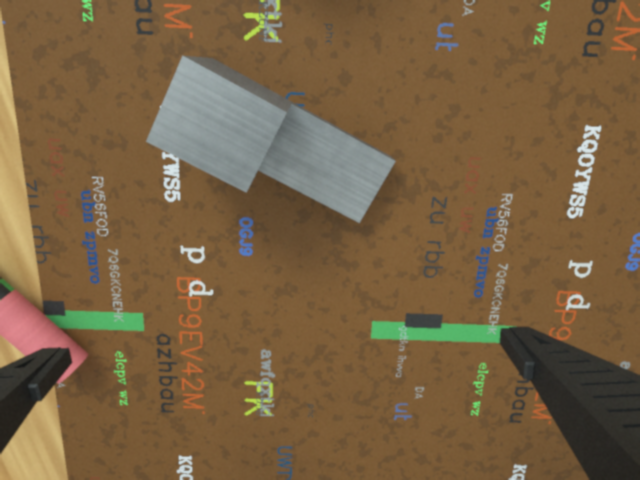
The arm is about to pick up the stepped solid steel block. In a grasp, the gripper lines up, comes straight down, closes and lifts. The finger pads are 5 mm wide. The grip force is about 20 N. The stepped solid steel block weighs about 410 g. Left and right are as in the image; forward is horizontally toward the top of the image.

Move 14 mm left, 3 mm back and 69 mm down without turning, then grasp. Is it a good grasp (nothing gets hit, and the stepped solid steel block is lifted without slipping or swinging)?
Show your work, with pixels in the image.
Open fingertips: (116, 266) and (399, 254)
Their height above the table: 15 mm
Way in: clear.
Between the pads: nothing. They close 32 mm to the side of it.
Answer: No.

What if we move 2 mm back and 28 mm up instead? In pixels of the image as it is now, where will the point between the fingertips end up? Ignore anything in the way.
(278, 424)

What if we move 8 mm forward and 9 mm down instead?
(286, 300)

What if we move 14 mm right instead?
(341, 344)

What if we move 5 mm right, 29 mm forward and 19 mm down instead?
(304, 214)
